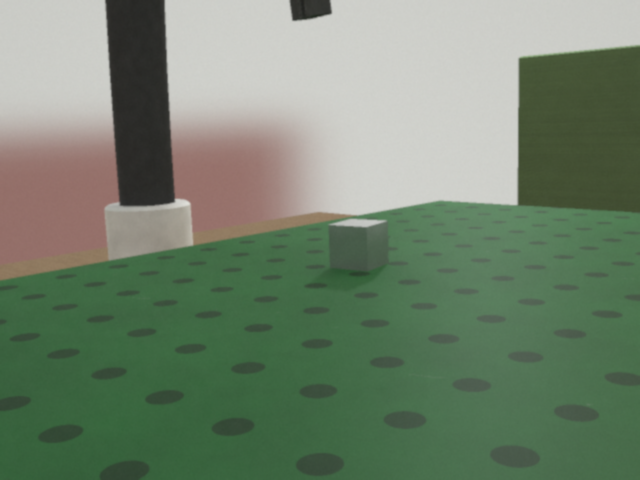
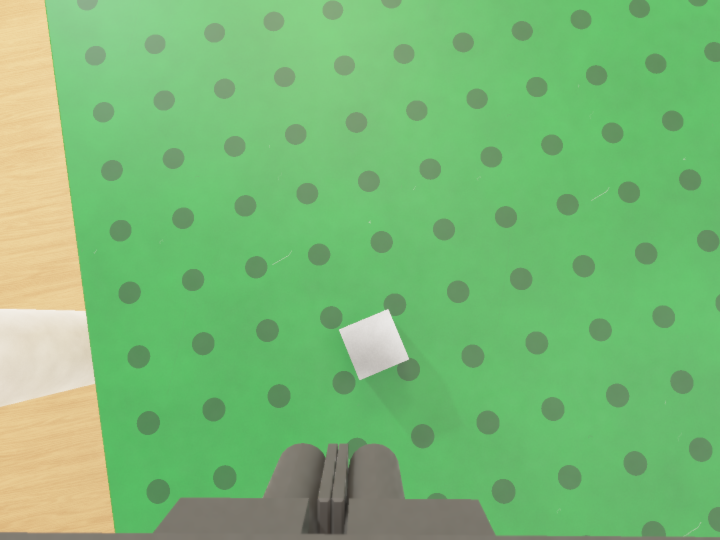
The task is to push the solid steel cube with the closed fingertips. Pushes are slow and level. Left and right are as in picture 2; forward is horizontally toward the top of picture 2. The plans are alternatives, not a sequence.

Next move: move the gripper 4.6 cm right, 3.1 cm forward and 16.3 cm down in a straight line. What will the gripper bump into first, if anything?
The solid steel cube

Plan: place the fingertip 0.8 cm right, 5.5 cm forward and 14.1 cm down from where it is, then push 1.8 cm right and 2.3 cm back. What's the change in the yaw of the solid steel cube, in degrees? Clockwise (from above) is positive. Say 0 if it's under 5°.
41

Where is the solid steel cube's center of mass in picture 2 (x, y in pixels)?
(373, 342)

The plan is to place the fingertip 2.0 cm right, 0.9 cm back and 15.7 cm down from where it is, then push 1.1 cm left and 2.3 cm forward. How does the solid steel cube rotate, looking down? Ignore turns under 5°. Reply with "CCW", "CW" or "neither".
CW

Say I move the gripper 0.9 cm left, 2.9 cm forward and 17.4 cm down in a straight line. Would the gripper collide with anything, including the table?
Yes
